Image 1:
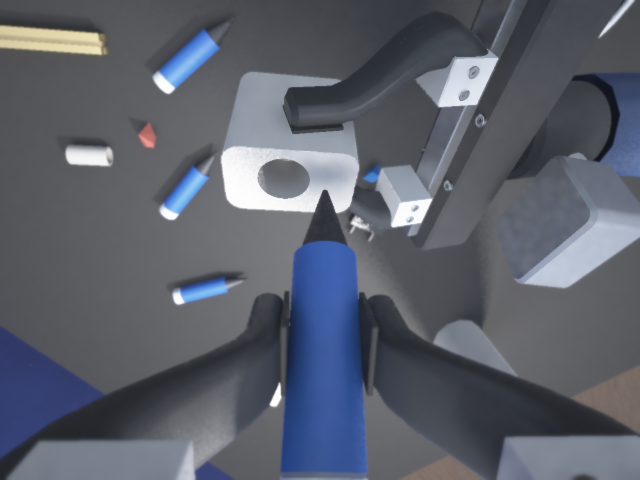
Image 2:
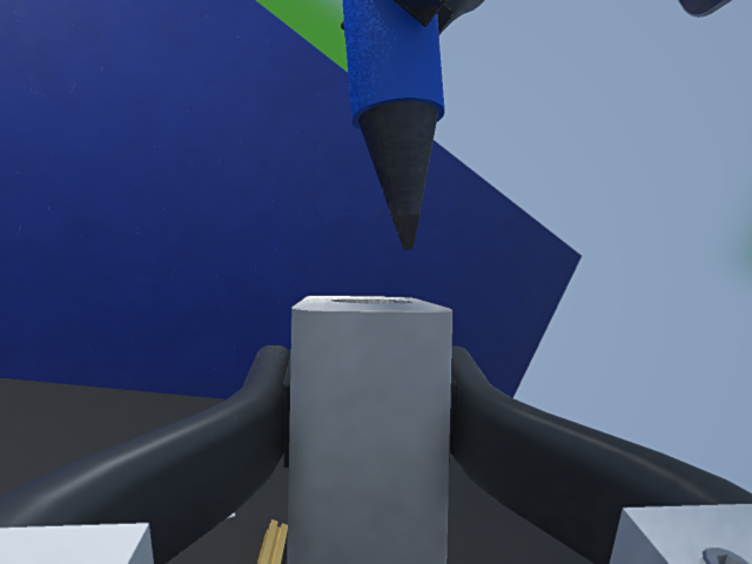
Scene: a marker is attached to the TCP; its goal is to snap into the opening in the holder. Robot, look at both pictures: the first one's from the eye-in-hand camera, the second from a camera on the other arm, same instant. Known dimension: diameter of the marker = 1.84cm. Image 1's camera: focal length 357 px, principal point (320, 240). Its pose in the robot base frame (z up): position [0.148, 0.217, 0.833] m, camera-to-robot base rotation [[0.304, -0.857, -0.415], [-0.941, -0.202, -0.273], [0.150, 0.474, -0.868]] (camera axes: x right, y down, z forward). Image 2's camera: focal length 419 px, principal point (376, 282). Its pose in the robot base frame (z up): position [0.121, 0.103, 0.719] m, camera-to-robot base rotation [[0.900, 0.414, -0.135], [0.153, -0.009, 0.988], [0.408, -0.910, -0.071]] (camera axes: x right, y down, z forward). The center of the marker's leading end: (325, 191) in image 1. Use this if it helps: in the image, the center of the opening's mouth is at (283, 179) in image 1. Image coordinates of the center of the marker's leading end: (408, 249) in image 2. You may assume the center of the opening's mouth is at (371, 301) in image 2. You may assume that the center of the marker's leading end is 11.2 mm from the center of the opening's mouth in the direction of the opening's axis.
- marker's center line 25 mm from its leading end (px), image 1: (324, 255)
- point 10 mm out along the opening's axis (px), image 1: (282, 199)
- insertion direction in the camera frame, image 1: [-0.02, -0.77, 0.63]
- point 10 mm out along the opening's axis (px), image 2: (372, 257)
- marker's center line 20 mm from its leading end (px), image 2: (400, 148)
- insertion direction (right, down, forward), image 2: [-0.02, 1.00, 0.01]
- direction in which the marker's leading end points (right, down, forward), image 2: [0.08, 1.00, 0.00]
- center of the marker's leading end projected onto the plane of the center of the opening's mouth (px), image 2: (407, 305)
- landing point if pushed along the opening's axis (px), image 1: (324, 169)
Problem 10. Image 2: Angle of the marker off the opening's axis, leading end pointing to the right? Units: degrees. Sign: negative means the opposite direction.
+6
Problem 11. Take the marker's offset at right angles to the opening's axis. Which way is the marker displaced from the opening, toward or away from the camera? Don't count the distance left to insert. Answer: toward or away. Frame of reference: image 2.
toward
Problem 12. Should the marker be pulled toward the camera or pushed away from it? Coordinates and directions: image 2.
pushed
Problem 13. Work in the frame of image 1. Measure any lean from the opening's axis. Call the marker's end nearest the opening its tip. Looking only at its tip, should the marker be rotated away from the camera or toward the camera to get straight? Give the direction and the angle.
Away from the camera, 6°
